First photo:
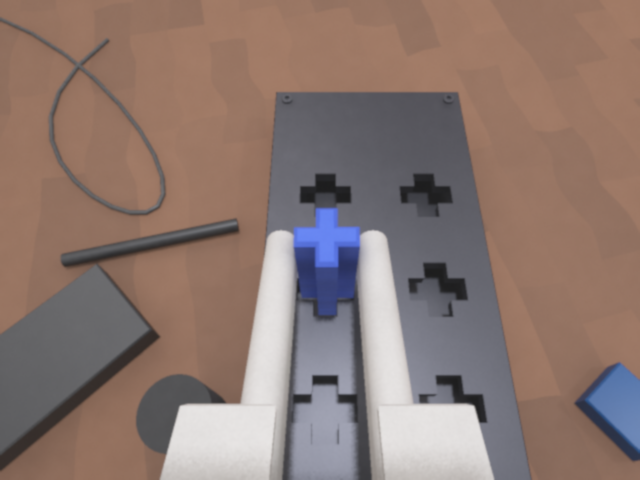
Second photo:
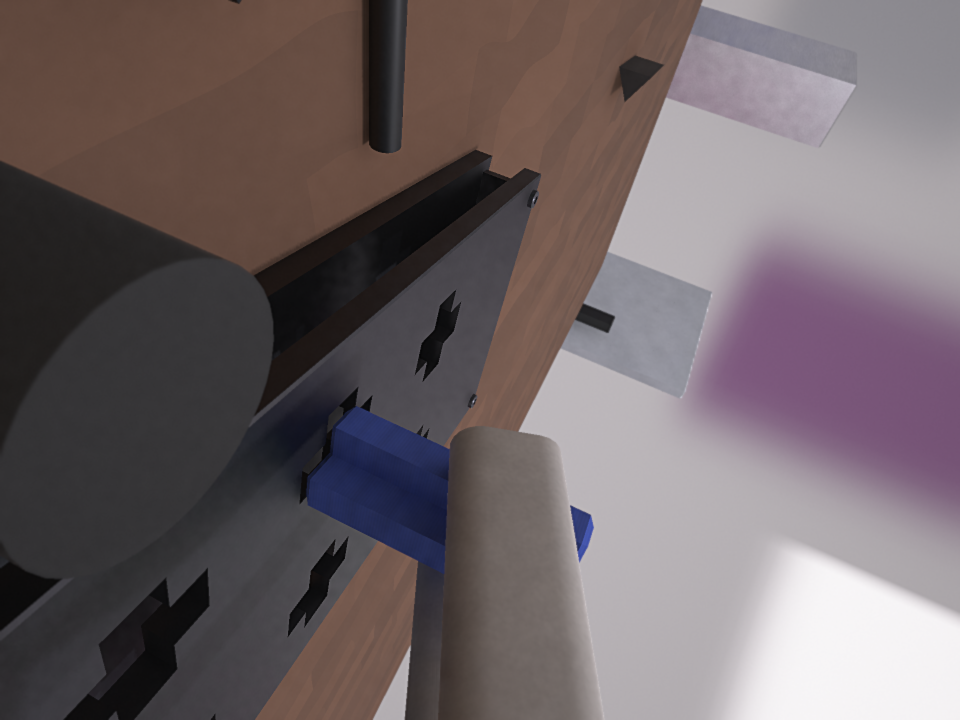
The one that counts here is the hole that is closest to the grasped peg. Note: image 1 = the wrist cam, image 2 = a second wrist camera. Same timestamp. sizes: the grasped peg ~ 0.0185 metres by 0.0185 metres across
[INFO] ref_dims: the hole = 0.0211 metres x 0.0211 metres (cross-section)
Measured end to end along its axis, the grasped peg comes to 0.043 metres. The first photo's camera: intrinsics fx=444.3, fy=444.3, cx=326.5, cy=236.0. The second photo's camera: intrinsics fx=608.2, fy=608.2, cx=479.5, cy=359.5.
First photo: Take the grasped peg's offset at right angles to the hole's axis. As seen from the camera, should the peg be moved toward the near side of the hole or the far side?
far
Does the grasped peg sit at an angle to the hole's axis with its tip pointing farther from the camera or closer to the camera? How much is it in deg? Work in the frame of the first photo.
0°
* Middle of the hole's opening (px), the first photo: (325, 288)
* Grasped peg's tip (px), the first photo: (327, 291)
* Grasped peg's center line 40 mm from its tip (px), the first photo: (326, 240)
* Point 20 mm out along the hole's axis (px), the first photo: (325, 266)
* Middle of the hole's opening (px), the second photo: (338, 446)
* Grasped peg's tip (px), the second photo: (335, 453)
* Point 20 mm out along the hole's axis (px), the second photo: (443, 497)
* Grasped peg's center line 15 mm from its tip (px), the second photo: (413, 491)
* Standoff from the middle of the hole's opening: 0.2 mm
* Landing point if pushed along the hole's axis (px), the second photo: (334, 453)
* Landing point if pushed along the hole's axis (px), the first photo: (327, 291)
